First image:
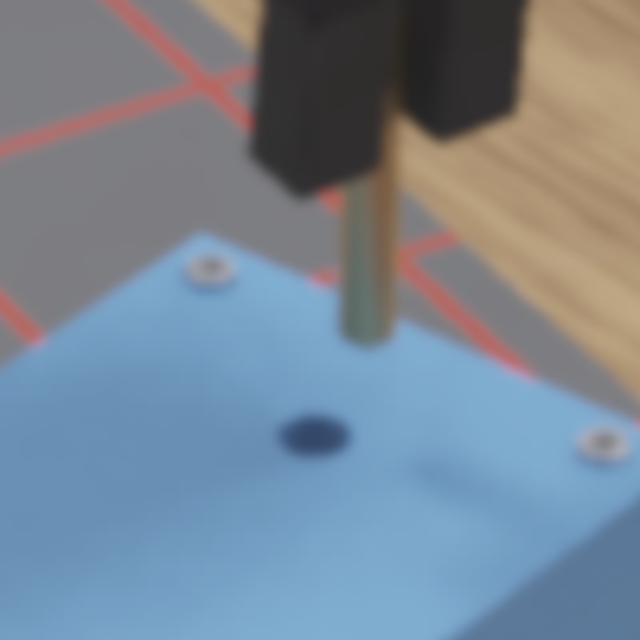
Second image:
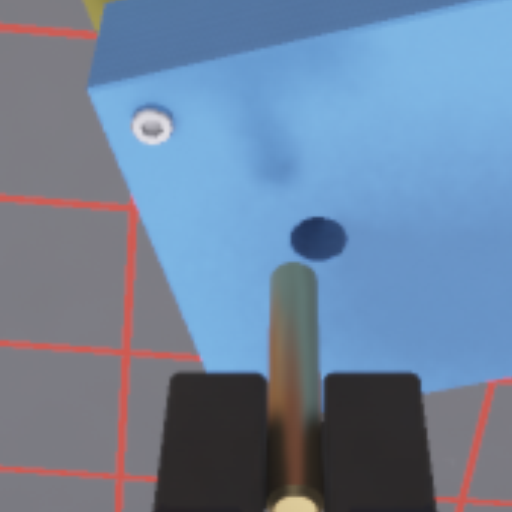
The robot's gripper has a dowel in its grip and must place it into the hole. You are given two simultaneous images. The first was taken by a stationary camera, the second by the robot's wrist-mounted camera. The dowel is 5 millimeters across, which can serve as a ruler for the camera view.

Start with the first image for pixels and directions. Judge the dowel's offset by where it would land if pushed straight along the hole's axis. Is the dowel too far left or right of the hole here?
right

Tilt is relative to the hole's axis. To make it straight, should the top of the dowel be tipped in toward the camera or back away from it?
It should be tipped 2 degrees back away from the camera.

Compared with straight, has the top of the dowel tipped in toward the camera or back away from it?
It has tipped 2 degrees in toward the camera.

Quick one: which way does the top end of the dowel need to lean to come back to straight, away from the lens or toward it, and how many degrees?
Away from the lens, 2°

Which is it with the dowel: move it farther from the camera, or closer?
Move it farther from the camera, 1.4 mm.
